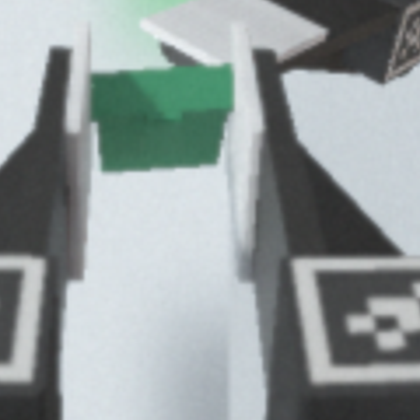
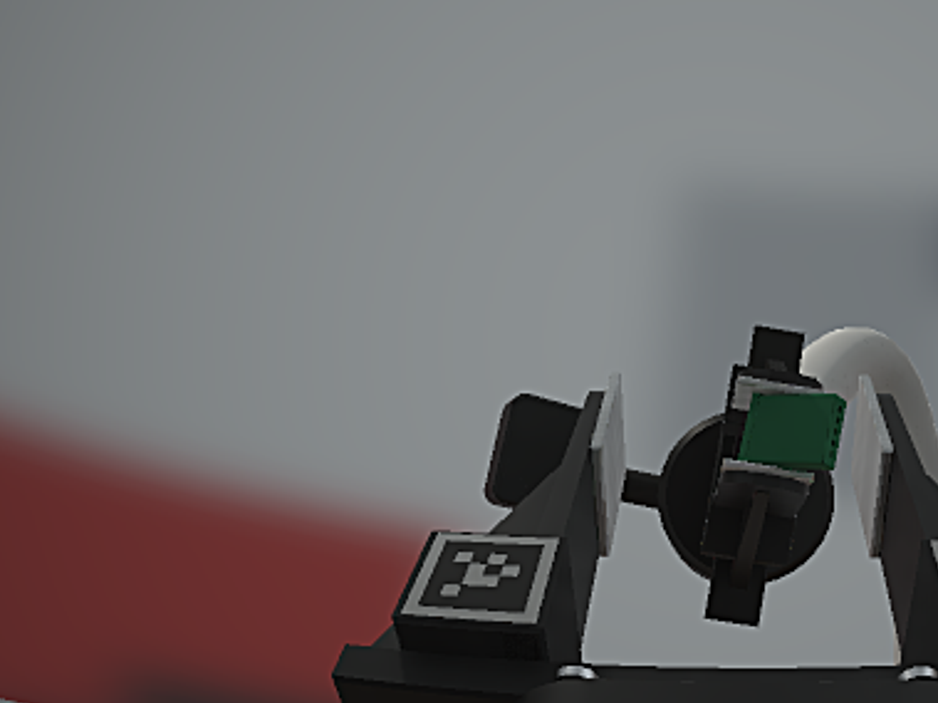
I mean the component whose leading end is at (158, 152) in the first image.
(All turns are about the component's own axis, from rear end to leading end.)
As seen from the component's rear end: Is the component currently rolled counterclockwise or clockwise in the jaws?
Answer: counterclockwise
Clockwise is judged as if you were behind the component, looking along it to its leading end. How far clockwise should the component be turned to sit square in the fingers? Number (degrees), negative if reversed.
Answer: 4.7
